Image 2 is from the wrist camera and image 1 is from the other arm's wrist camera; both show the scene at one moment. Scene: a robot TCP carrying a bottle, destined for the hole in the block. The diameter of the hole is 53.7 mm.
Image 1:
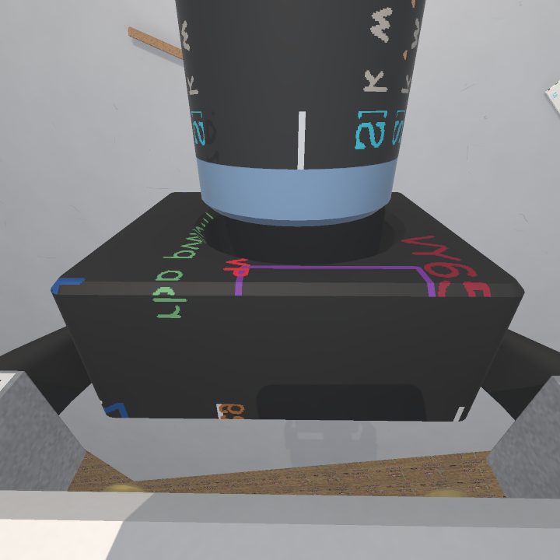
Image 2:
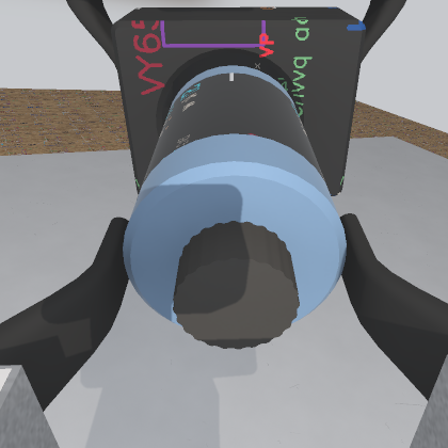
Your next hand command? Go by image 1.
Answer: It's lined up and straight, so guide it straight in.
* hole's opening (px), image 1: [298, 219]
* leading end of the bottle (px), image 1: [294, 198]
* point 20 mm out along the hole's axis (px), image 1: [300, 142]
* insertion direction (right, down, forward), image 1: [0.00, 0.87, 0.50]
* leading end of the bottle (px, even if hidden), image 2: [233, 131]
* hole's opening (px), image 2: [230, 126]
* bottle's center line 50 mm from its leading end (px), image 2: [234, 200]
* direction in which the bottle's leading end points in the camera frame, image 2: [-0.03, -0.54, 0.84]
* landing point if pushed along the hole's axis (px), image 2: [233, 126]
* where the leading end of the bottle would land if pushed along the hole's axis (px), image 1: [294, 219]
